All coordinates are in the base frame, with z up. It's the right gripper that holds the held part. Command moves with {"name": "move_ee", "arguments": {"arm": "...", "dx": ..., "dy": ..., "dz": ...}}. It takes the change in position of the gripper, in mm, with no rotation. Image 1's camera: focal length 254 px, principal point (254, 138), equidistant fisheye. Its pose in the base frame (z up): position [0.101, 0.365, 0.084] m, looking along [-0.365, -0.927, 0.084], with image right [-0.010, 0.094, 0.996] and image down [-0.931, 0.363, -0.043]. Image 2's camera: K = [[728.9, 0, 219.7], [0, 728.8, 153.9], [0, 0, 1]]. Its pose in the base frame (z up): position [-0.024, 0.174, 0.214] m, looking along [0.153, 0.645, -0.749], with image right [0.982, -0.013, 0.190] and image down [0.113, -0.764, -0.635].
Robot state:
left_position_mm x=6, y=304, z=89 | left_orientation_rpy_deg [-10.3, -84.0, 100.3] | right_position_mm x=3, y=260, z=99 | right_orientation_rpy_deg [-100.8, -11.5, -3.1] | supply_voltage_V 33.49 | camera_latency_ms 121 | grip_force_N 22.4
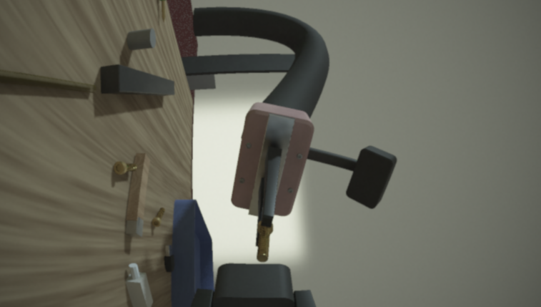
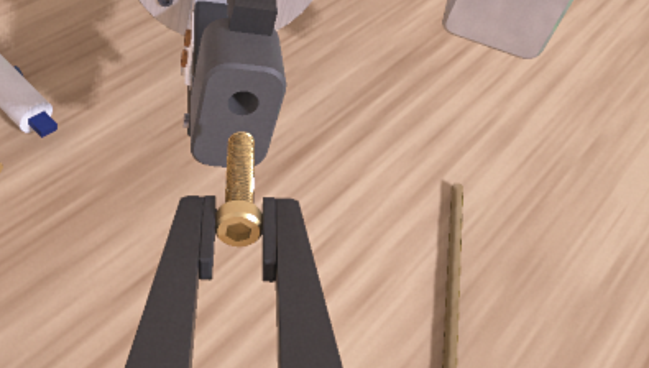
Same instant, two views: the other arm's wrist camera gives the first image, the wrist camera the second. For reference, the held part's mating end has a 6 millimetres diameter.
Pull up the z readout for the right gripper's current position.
99

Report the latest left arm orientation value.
[-10.3, -84.0, 100.3]

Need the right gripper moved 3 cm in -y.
{"name": "move_ee", "arguments": {"arm": "right", "dx": 0, "dy": -30, "dz": 0}}
